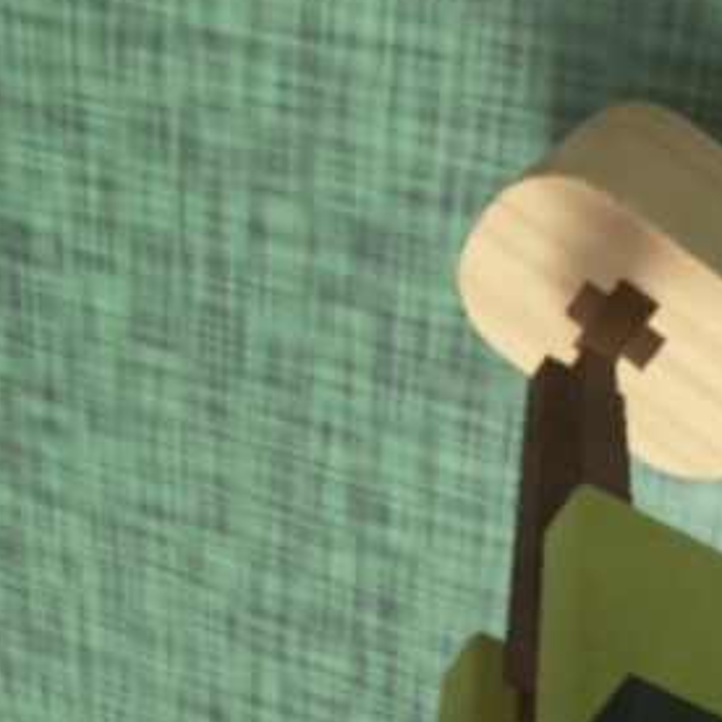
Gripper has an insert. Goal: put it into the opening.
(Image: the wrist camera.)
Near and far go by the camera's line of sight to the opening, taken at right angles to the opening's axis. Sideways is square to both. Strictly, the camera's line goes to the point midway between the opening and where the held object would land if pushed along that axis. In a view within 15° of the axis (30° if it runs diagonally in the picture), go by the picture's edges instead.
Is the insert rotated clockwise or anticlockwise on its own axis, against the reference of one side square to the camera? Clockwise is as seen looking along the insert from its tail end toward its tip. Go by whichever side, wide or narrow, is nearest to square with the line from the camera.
Clockwise
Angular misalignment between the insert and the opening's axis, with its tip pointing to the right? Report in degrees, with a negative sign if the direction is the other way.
-16
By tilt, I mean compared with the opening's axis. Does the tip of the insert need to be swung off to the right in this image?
Yes.
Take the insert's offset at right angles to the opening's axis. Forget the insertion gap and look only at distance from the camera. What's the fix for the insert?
Move it toward the camera.
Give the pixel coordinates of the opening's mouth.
(614, 326)
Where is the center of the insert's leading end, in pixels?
(576, 388)
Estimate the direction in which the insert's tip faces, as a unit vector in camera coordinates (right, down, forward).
[-0.02, -0.35, 0.94]
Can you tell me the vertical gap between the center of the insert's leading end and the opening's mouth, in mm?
8.5
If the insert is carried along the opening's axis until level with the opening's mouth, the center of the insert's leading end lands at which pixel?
(602, 350)
